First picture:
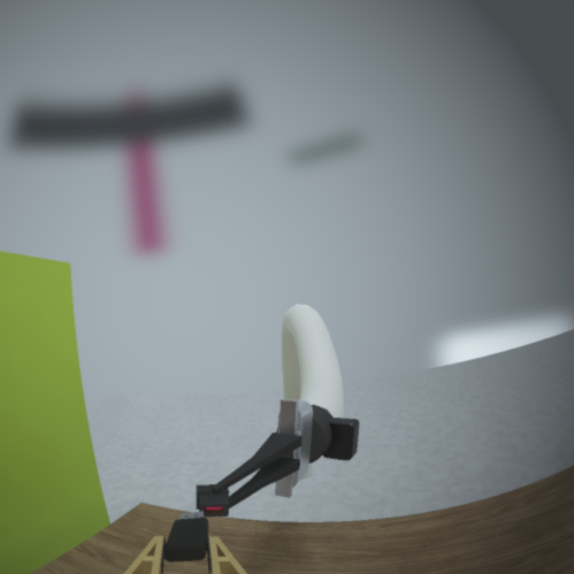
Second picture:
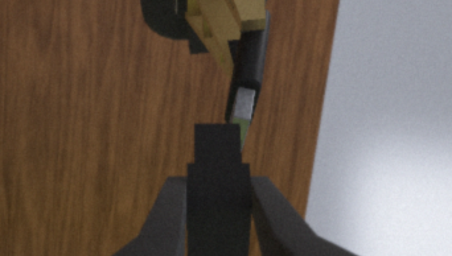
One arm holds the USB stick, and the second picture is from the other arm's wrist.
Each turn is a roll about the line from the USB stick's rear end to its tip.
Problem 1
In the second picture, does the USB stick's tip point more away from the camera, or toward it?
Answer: Toward
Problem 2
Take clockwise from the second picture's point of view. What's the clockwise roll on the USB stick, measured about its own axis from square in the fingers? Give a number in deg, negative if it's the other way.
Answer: 8.5
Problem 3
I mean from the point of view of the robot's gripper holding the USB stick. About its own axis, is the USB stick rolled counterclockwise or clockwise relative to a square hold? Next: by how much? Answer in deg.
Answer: Counterclockwise, 8.5°
